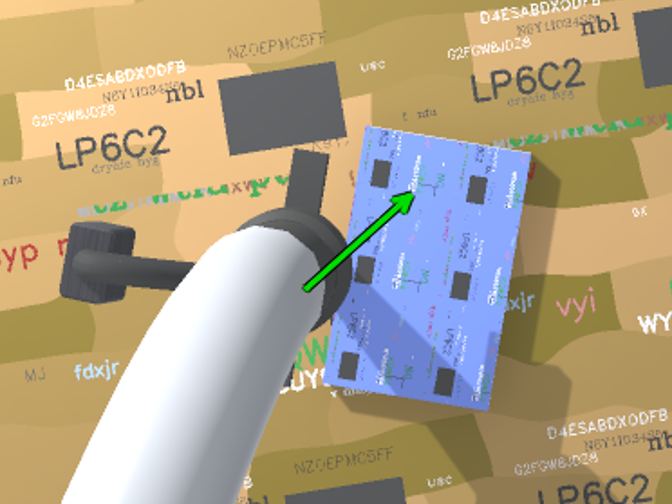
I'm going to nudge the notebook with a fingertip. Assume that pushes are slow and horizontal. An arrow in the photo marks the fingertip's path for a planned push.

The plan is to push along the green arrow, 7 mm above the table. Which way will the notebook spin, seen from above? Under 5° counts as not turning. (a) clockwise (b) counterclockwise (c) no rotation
a
